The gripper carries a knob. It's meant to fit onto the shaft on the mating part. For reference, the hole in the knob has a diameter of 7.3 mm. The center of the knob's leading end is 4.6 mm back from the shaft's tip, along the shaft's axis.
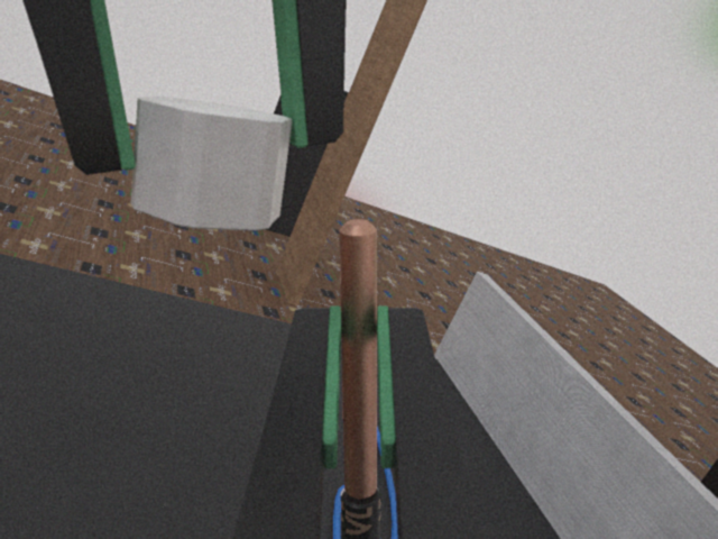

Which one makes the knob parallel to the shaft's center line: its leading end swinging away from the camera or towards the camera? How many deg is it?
away, 2.8 degrees

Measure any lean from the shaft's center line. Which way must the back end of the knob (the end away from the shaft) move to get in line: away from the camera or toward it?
Toward it

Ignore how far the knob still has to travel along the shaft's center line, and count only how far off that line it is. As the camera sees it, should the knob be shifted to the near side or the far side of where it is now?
the far side

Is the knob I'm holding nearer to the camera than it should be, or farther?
It's nearer than it should be.

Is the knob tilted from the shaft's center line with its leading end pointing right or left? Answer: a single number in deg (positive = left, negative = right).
10.2

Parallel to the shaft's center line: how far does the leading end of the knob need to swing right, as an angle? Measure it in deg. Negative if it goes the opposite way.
10.2

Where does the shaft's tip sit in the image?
(358, 222)

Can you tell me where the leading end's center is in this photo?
(208, 211)

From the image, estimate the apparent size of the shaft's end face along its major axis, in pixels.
22 px

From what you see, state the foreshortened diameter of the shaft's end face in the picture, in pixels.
6 px

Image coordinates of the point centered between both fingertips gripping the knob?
(215, 154)

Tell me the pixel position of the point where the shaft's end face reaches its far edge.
(356, 219)

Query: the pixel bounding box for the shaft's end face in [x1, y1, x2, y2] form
[346, 219, 369, 225]

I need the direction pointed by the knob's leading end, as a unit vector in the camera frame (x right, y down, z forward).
[-0.16, 0.95, 0.28]

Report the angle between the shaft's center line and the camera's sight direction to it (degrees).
73.5 degrees

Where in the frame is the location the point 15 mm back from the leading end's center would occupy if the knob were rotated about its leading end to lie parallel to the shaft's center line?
(199, 121)

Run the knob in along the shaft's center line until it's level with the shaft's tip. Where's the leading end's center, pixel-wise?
(210, 237)
